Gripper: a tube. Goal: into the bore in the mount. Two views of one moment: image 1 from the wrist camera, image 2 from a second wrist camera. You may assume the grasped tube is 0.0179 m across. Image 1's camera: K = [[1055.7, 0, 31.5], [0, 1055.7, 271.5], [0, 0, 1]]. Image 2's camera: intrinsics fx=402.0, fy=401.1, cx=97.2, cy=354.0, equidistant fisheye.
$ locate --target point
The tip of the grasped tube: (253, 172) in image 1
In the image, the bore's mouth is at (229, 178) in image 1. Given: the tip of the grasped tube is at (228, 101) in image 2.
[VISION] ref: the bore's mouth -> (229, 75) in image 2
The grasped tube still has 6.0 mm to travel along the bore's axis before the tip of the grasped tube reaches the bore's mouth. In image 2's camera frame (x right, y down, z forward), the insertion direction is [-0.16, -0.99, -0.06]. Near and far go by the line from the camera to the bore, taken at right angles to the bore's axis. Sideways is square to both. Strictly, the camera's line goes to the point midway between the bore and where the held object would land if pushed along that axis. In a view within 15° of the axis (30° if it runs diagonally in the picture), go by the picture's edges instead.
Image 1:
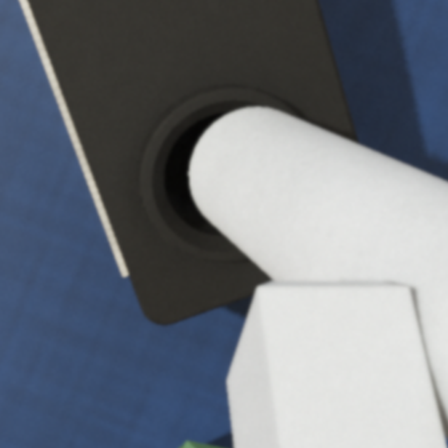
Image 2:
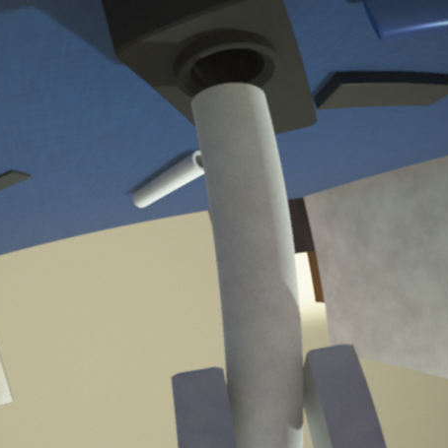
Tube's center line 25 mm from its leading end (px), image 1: (315, 212)

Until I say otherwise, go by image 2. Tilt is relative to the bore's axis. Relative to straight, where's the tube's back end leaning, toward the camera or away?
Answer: It's leaning away from the camera.

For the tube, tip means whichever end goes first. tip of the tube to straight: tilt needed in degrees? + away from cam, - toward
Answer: +2°
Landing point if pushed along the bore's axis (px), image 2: (221, 81)

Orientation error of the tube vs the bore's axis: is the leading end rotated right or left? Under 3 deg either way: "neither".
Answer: Right
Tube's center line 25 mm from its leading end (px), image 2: (247, 198)

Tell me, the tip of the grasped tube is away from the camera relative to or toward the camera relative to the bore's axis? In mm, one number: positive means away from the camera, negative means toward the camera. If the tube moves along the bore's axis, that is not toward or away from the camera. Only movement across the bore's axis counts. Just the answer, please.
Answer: +1.9

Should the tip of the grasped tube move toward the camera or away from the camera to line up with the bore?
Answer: Toward

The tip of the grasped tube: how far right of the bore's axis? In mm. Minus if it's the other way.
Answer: -2.3

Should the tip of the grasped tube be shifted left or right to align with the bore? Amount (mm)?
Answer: 2.3 mm right
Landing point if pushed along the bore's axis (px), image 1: (243, 162)
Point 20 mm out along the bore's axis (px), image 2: (252, 147)
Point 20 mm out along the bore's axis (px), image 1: (262, 215)

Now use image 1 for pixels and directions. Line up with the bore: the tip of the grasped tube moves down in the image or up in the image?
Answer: Down

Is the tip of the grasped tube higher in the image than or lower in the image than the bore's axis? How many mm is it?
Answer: 2.3 mm higher
